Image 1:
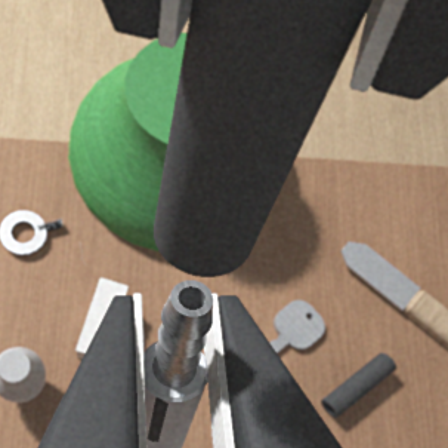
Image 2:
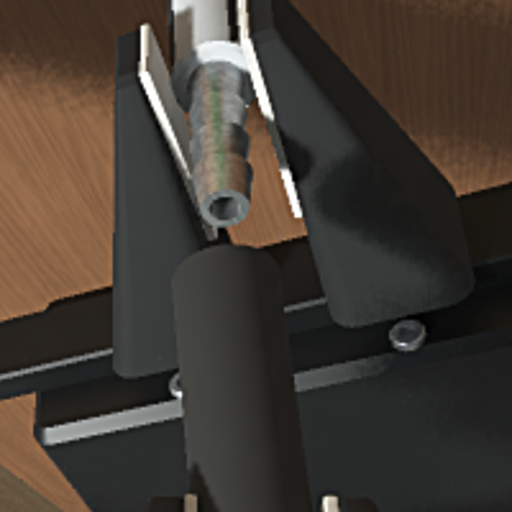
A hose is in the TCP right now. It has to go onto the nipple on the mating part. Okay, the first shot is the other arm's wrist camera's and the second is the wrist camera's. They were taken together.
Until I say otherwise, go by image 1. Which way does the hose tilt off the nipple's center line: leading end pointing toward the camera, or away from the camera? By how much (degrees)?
Away, 6 degrees
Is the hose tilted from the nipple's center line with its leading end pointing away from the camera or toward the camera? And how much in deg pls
Away, 6 degrees
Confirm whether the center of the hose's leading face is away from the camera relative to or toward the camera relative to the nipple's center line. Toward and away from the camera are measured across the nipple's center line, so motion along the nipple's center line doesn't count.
Away
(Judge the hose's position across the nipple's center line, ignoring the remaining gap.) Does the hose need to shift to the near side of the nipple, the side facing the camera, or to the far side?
near
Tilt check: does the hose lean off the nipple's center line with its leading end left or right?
Left
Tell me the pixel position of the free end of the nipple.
(191, 298)
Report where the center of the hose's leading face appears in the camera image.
(203, 233)
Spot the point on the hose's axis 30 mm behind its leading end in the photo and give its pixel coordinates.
(273, 14)
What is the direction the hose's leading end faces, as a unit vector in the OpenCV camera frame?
[-0.02, 0.40, 0.92]
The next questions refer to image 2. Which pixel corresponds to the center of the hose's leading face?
(225, 277)
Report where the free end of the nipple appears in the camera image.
(224, 208)
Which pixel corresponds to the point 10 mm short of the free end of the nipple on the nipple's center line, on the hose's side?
(229, 272)
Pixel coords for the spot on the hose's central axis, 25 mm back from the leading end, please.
(248, 480)
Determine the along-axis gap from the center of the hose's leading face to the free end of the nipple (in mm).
12 mm
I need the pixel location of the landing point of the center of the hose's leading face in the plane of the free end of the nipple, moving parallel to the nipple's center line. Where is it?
(220, 199)
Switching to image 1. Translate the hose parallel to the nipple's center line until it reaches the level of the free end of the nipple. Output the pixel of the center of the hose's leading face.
(190, 288)
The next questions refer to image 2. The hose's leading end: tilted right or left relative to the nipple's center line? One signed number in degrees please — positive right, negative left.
-2
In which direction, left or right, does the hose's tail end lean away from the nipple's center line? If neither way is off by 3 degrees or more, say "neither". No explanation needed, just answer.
neither
